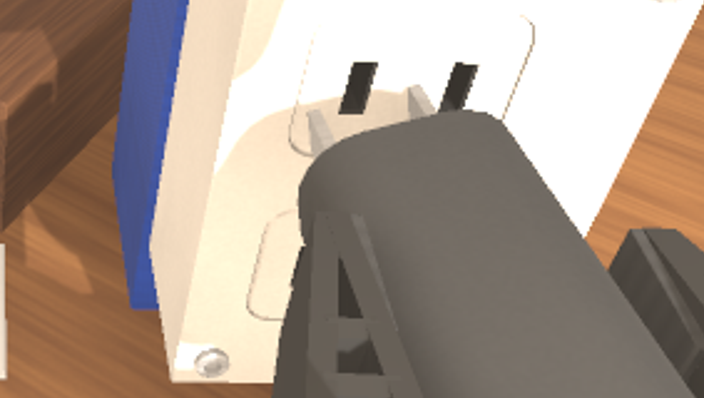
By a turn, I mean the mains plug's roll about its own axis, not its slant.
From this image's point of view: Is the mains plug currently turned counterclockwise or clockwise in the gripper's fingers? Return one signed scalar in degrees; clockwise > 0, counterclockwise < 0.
-16.3
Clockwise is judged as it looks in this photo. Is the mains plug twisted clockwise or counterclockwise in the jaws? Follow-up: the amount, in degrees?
Counterclockwise, 16.3°
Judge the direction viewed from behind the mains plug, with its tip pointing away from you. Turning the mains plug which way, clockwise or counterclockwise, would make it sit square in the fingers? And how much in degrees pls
Clockwise, 16.3°
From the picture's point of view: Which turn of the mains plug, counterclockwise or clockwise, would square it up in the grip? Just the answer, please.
Clockwise
